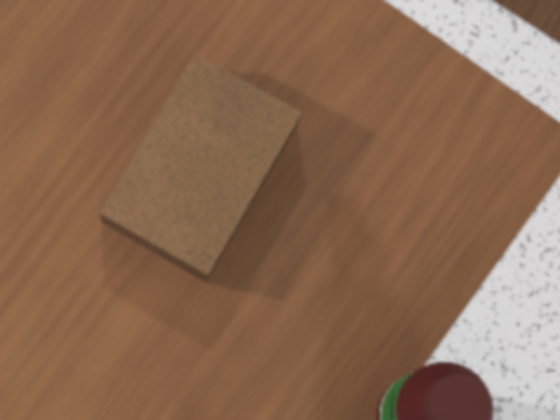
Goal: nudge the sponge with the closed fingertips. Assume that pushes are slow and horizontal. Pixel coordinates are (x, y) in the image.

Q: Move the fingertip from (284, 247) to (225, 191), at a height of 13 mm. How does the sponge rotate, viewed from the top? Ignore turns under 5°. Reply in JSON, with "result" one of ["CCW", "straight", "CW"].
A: {"result": "straight"}
